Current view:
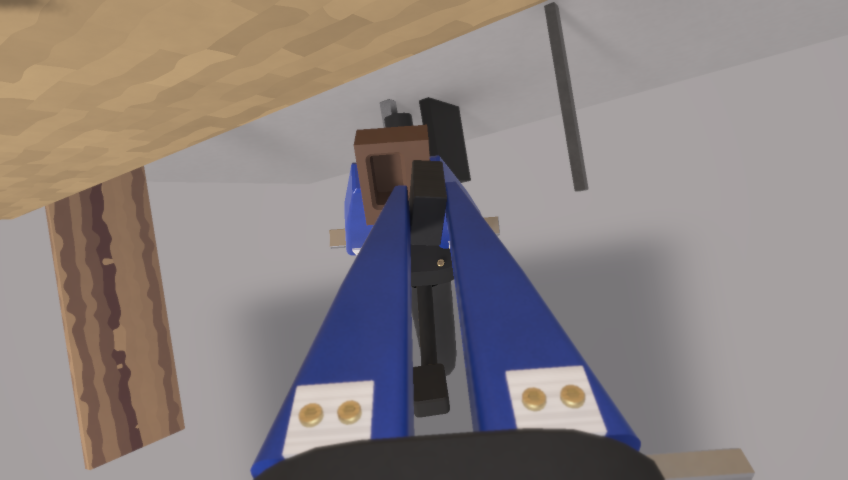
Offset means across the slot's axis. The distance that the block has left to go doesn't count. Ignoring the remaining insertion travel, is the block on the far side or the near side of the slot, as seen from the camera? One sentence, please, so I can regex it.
It is on the near side.
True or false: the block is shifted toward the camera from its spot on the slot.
True
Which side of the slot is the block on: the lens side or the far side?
the lens side
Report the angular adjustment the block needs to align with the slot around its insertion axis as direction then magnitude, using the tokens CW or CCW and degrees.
CCW 8
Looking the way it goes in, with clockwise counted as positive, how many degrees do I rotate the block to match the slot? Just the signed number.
-8
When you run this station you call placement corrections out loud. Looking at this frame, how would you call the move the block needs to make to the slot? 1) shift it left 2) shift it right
1
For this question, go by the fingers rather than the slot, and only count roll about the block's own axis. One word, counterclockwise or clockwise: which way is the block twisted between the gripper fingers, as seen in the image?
clockwise
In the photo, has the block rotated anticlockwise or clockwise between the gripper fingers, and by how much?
It has rotated 8° clockwise between the fingers.
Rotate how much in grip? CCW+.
+8°
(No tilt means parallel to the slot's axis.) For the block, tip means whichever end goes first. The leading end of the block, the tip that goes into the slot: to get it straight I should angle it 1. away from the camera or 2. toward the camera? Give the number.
1
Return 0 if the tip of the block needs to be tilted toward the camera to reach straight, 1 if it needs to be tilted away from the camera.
1
